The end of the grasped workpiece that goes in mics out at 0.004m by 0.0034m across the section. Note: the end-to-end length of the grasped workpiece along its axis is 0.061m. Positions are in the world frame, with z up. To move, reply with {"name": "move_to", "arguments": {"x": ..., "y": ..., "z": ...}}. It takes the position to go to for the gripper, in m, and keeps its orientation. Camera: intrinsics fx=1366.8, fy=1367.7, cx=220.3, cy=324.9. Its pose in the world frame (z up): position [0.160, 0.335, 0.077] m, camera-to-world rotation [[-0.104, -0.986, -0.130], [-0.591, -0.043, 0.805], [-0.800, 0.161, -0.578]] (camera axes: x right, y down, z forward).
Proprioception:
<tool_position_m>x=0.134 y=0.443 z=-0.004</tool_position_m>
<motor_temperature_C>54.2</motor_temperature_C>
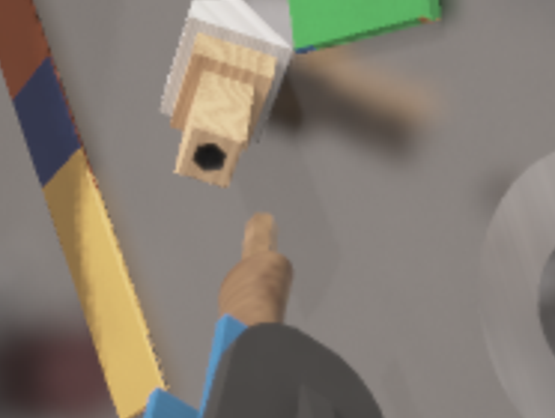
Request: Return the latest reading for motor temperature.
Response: 54.2 C

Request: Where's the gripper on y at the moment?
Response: 0.443

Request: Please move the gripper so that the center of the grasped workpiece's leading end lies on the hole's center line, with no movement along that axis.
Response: {"name": "move_to", "arguments": {"x": 0.137, "y": 0.447, "z": 0.002}}
